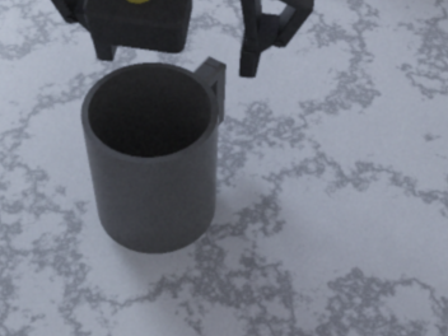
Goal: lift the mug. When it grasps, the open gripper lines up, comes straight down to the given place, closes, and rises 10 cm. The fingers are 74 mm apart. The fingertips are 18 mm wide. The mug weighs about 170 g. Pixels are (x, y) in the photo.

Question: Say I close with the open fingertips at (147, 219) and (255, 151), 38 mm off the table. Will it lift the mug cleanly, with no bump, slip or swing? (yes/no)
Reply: no
